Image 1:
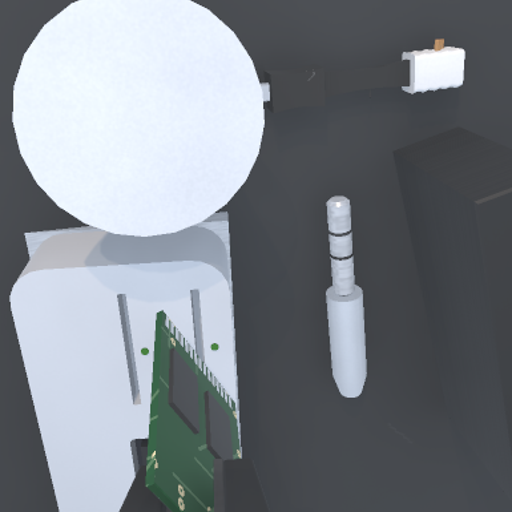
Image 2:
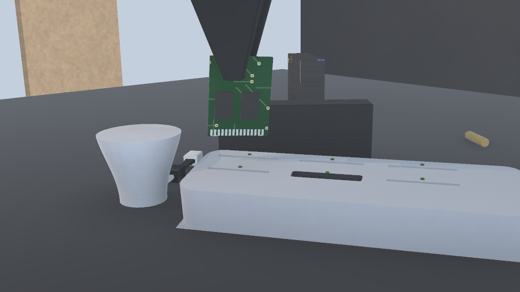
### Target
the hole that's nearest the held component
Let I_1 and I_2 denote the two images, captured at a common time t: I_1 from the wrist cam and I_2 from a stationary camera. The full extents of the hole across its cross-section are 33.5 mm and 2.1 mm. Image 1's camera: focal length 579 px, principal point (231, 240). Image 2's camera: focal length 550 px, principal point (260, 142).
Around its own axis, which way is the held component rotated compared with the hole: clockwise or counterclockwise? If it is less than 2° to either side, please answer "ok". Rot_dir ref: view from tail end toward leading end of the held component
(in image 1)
Counterclockwise

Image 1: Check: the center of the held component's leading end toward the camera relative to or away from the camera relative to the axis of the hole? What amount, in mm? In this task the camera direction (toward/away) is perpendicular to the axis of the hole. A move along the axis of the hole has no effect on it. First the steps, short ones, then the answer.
Image 1: leading end at (198, 360), hole at (199, 347)
Image 2: leading end at (237, 135), hole at (247, 157)
Let g be the gap along the axis, d the offset away from image 1's camera, and s the offset to the right in image 1
s ≈ -0.3 mm
In image 1 it looks 2.8 mm out along the axis: 0.57 g + 0.82 d = 2.8
In image 2 it looks 12.0 mm out along the axis: 0.93 g - 0.15 d + 0.35 s = 12.0
Solving: g = 12.2 mm, d = -5.1 mm
Answer: Toward, 5.1 mm

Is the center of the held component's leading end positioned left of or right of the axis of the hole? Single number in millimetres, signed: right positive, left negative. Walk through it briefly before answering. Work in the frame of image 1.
Leading end at (198, 360), hole at (199, 347)
Gap along the axis ≈ 12.3 mm
Pushed straight in, it lands at (198, 330)
Its miss has a component of 1.2 px left
Scale that way ≈ 3.99 px/mm
Offset = 1.2 / 3.99 = 0.3 mm
Answer: -0.3

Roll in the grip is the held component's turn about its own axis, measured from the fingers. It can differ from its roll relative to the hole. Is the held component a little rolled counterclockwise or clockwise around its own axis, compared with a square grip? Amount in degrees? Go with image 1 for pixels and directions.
Counterclockwise, 26°

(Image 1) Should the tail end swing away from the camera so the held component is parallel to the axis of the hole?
No

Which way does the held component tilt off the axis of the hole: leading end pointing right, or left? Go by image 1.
Left

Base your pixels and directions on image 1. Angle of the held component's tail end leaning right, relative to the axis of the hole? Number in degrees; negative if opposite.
2
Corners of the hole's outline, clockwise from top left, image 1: (190, 289), (198, 289), (208, 399), (200, 400)
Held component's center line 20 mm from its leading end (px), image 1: (200, 427)
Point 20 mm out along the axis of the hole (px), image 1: (198, 399)
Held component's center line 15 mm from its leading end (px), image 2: (239, 109)
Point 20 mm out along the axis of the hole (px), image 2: (245, 122)
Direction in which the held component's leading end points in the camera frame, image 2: [-0.06, 0.93, 0.35]
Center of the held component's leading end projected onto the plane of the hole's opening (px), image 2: (239, 156)

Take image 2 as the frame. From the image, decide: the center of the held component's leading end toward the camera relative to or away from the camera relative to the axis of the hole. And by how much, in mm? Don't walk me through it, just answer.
Away, 1.7 mm
